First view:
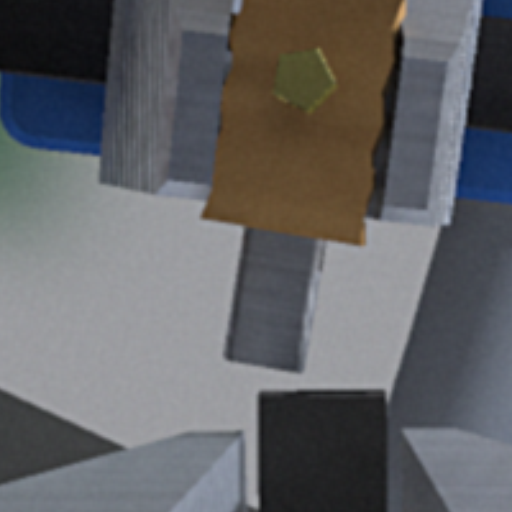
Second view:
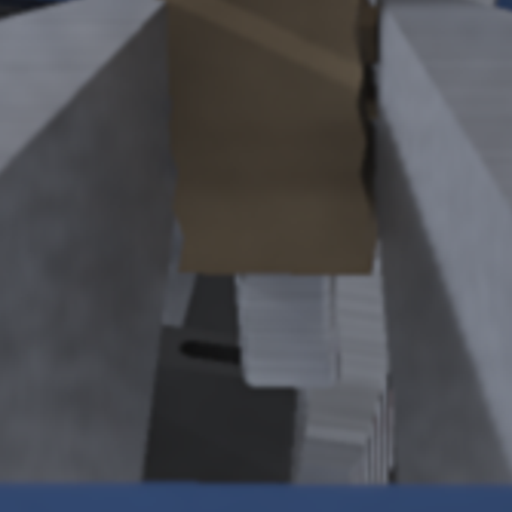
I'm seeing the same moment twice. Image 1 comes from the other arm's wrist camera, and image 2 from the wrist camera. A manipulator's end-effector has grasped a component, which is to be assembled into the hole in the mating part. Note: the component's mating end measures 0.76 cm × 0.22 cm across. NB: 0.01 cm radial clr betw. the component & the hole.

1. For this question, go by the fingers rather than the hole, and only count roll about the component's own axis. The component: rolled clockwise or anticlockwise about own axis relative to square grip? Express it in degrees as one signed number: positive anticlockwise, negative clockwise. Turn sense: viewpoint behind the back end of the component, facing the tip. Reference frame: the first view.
-7

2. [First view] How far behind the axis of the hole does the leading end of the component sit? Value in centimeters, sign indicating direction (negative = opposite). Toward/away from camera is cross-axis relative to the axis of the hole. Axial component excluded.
+0.51

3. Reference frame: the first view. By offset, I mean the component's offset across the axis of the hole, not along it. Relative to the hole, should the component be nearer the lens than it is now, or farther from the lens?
Nearer

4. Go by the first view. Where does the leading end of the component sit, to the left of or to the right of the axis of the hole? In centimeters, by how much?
Left, 0.52 cm

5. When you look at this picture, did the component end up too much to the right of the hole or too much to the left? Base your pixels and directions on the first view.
left

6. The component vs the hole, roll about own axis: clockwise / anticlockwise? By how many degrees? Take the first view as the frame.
Clockwise, 3°

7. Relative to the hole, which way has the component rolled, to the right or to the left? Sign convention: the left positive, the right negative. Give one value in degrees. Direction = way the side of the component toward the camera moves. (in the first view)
+3

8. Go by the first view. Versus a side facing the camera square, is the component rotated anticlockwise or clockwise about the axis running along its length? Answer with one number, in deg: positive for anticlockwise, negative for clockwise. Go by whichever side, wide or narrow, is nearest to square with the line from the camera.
-5

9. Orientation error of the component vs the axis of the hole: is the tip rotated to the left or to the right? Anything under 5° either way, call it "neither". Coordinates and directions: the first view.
Left

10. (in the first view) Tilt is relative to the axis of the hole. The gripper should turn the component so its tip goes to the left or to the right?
So the tip goes to the right.
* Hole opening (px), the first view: (322, 393)
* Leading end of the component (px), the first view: (263, 366)
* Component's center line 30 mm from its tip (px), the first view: (319, 35)
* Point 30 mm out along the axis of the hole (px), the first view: (318, 45)
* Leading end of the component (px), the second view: (292, 379)
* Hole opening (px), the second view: (227, 354)
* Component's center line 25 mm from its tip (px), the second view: (273, 84)
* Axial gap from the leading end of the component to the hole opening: 0.19 cm
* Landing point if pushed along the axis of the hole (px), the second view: (289, 400)
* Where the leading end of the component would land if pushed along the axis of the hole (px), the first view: (263, 387)
